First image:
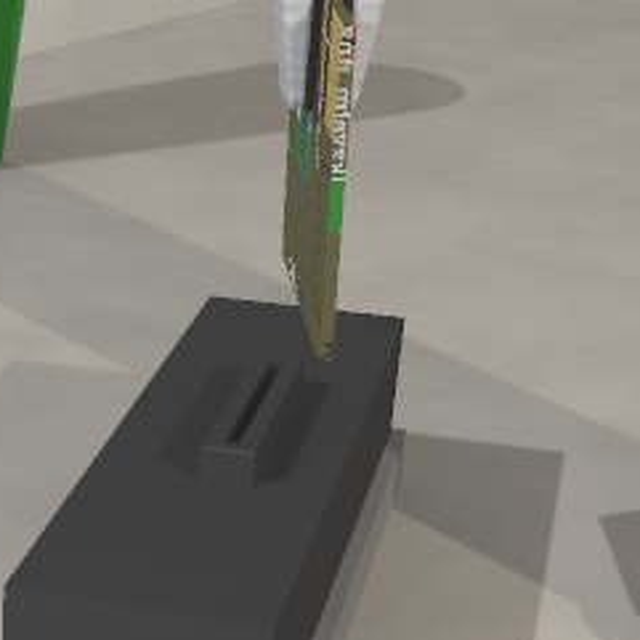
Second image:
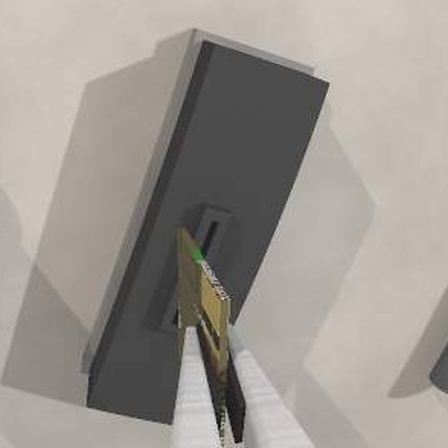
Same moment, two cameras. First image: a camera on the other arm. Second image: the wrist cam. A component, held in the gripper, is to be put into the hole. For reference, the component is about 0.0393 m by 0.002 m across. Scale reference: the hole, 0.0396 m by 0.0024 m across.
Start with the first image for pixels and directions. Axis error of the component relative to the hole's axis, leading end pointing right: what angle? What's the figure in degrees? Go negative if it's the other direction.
2
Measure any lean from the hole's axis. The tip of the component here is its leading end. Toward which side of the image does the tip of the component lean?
Right
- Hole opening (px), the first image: (255, 400)
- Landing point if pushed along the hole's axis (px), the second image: (175, 263)
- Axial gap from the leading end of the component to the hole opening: 18.2 mm
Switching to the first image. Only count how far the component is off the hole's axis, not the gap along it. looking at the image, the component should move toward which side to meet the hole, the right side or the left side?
the left side
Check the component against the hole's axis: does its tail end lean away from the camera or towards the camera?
Towards
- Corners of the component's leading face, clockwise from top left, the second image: (177, 227), (184, 226), (185, 350), (178, 351)
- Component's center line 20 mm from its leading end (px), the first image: (312, 189)
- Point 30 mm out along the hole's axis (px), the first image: (270, 226)
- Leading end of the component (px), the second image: (181, 292)
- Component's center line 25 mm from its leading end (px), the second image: (197, 329)
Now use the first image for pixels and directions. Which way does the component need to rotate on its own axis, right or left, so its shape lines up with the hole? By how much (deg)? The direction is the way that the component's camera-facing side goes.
19° left
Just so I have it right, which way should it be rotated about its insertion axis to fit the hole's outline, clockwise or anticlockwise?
Clockwise
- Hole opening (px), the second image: (194, 275)
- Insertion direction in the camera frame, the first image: [-0.01, 0.88, 0.47]
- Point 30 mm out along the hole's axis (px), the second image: (207, 326)
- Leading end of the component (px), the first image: (305, 306)
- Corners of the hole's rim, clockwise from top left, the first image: (270, 361), (283, 362), (239, 443), (224, 441)
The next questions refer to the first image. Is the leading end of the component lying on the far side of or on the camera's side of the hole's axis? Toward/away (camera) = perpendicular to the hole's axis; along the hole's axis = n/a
Camera's side
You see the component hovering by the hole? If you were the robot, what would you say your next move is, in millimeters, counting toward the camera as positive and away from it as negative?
-3.6 mm
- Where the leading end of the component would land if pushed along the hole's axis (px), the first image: (295, 410)
